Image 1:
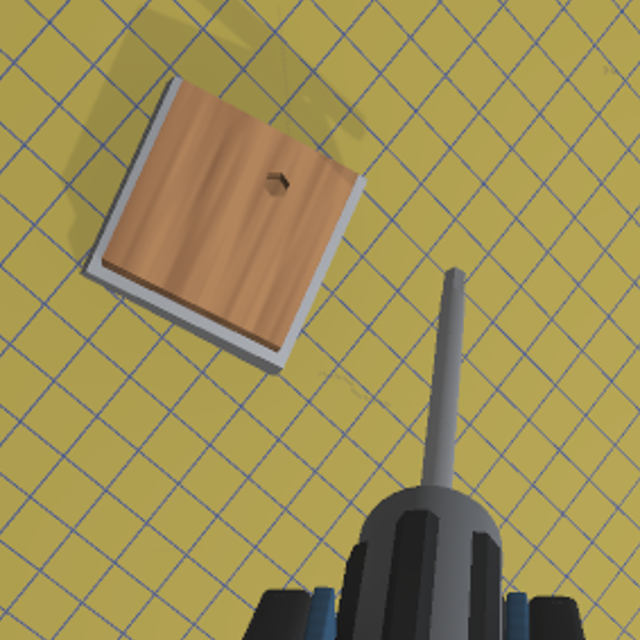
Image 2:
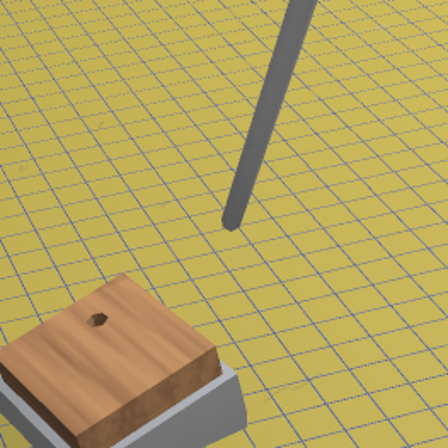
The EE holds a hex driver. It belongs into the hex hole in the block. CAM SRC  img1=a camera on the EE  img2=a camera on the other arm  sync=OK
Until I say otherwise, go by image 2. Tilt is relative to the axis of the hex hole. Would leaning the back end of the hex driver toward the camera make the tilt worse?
Yes
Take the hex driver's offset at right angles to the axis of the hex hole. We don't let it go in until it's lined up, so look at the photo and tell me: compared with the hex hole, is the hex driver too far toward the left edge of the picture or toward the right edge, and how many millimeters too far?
Toward the right edge, 27.1 mm
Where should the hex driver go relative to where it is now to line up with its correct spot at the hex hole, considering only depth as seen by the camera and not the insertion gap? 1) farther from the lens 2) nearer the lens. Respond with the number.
2
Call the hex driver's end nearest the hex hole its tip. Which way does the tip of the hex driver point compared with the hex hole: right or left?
Left
